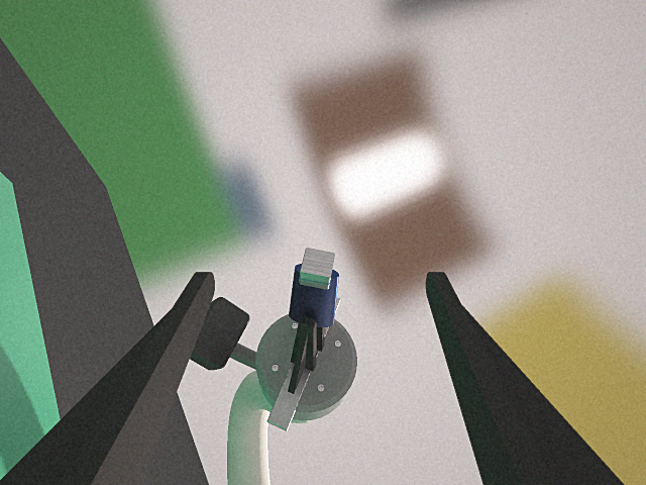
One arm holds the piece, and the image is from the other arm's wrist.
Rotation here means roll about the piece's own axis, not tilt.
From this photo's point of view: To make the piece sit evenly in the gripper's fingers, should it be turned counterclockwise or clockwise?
clockwise
